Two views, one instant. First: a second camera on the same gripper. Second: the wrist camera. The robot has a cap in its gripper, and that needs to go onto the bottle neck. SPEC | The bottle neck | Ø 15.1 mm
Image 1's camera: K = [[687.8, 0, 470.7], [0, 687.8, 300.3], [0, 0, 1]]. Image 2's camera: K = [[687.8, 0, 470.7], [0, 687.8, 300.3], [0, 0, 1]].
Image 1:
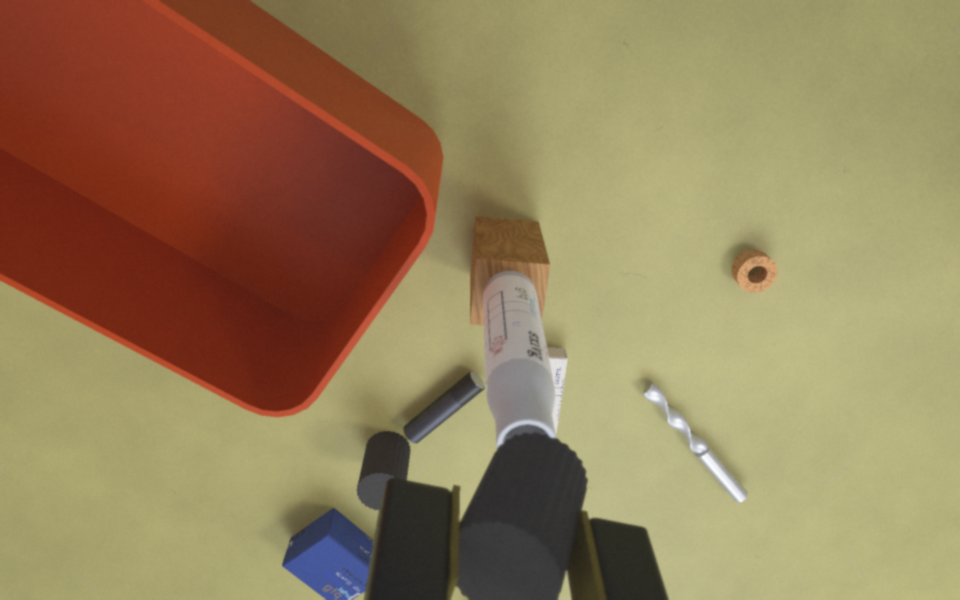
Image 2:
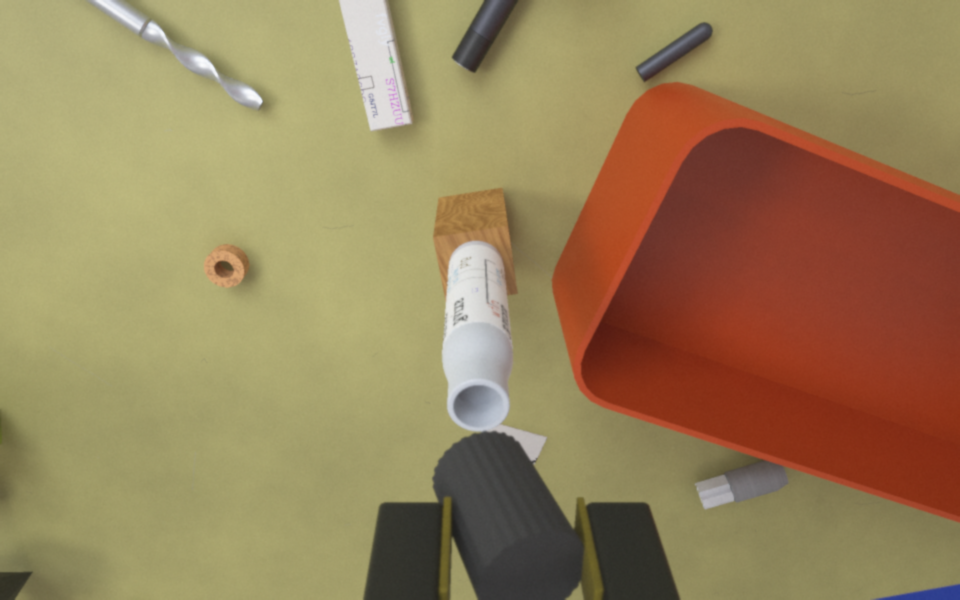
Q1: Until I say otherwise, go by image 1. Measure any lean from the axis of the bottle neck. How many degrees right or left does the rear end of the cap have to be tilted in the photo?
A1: 17° right.

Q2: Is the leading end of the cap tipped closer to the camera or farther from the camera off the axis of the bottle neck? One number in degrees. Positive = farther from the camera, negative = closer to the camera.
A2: 7

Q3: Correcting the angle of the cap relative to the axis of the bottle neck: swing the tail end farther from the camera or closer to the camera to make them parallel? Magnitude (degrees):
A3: Farther, 7 deg

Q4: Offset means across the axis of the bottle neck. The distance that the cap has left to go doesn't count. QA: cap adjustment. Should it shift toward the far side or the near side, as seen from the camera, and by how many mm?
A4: Far side, 5 mm

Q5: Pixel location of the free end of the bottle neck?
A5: (526, 444)

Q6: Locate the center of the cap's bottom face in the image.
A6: (538, 475)

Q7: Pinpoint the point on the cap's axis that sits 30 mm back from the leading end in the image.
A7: (503, 568)

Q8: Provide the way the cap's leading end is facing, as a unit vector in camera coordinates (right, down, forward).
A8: [0.30, -0.34, 0.89]

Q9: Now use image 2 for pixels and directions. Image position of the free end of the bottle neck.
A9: (478, 406)

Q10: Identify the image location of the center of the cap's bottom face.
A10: (479, 471)

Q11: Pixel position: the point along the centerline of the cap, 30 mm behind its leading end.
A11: (531, 573)

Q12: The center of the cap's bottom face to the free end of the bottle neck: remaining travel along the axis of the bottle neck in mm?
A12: 18 mm

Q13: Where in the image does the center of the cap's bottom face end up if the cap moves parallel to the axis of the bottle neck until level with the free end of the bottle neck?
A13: (478, 424)

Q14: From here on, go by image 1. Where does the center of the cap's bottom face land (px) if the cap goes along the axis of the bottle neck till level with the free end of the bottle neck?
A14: (532, 427)

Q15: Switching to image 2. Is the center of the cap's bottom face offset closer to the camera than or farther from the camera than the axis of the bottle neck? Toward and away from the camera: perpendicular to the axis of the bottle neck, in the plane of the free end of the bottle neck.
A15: Farther

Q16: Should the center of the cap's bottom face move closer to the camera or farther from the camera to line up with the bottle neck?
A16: Closer

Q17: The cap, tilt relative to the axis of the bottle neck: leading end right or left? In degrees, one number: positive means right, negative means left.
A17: -18

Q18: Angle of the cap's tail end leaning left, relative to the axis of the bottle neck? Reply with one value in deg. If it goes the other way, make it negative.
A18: -18
